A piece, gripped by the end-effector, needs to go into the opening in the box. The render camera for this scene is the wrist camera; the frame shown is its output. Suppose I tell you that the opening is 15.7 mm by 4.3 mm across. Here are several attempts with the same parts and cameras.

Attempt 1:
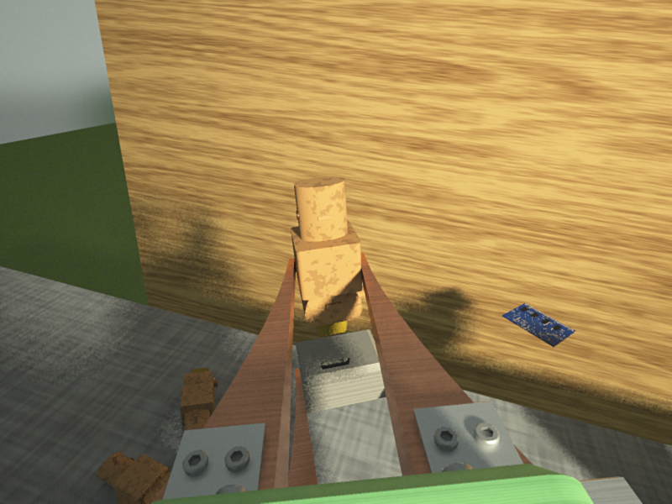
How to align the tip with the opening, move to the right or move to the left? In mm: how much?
0 mm
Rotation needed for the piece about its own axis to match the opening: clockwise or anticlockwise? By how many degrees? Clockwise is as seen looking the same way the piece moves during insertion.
0°
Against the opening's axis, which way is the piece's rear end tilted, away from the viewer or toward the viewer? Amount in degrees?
0°
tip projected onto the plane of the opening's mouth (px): (334, 363)
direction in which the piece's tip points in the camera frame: [0.06, 0.87, 0.48]

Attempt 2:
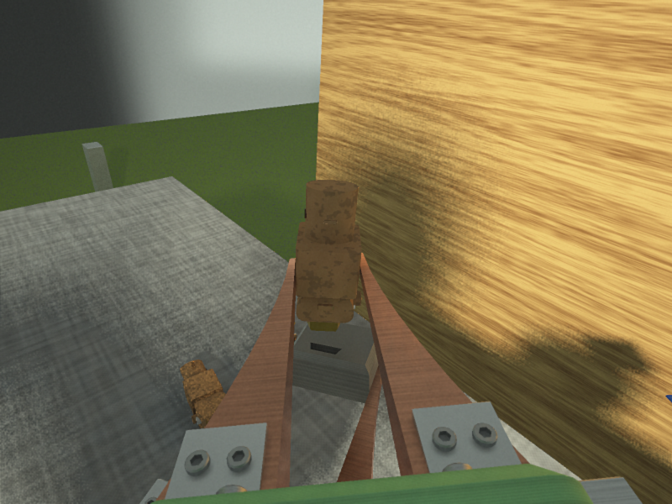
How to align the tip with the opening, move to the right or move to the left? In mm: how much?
left, 1 mm
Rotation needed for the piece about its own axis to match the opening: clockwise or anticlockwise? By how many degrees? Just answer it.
clockwise, 20°
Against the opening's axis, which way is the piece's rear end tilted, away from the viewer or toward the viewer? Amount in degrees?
toward, 5°
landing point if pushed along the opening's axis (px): (325, 344)
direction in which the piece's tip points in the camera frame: [-0.06, 0.83, 0.55]

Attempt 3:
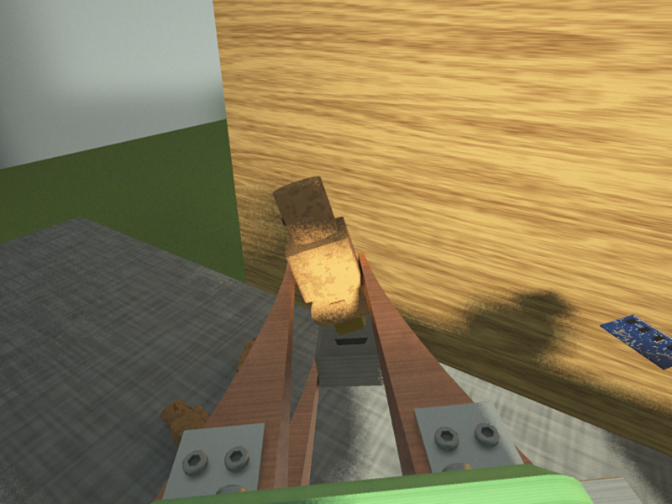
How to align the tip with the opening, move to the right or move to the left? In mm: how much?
left, 1 mm
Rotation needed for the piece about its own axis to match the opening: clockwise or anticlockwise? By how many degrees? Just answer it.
clockwise, 7°
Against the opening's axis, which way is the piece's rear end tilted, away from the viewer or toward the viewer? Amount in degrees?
away, 1°
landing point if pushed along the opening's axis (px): (353, 343)
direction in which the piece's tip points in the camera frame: [0.30, 0.84, 0.45]

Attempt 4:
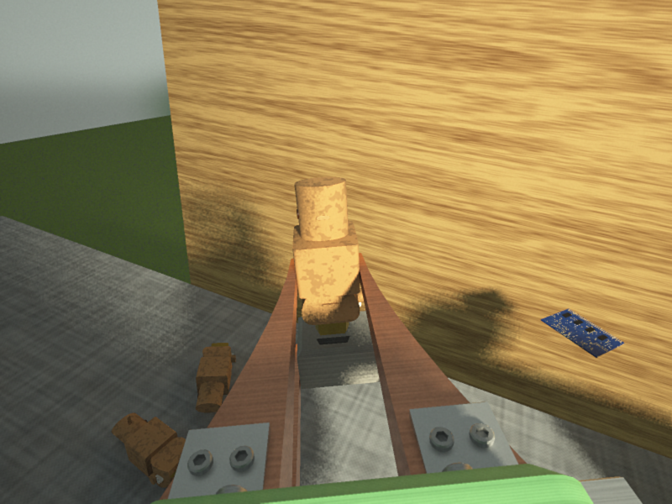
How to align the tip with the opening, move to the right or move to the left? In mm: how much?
0 mm
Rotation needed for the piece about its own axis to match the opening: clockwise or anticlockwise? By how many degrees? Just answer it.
0°
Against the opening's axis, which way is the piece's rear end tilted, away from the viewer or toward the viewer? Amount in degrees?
0°
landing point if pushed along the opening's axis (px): (333, 340)
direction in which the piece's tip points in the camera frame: [0.06, 0.88, 0.48]
